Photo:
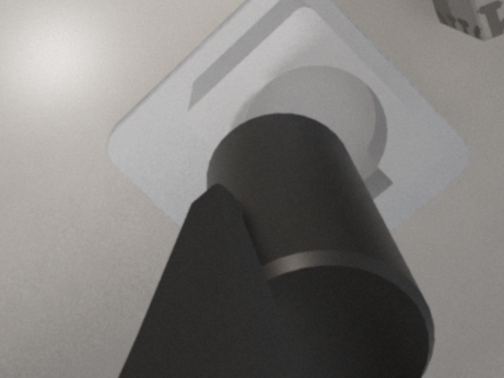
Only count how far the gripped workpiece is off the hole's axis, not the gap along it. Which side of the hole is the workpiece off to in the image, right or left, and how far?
Left, 10.1 mm

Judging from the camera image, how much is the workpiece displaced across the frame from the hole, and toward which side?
10.1 mm toward the left

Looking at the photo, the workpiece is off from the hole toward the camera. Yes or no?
No

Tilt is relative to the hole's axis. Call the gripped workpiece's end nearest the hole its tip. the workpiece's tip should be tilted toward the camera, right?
no

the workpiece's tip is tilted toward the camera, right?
yes
